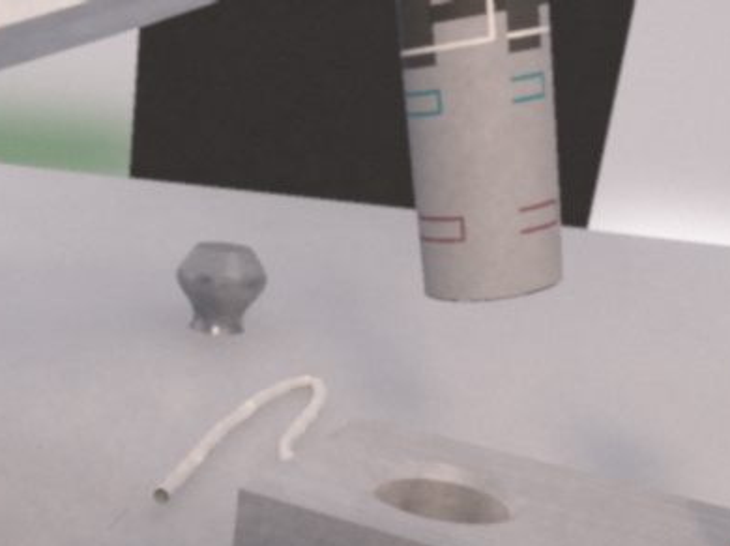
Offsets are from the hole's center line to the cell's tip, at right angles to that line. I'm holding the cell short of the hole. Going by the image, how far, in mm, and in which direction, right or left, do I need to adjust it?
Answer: 2 mm, left
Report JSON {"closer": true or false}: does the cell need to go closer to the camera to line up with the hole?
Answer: {"closer": true}
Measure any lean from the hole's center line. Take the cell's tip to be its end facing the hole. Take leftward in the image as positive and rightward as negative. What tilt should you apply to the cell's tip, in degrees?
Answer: 14°
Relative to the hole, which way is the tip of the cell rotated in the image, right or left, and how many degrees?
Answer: Right, 14 degrees
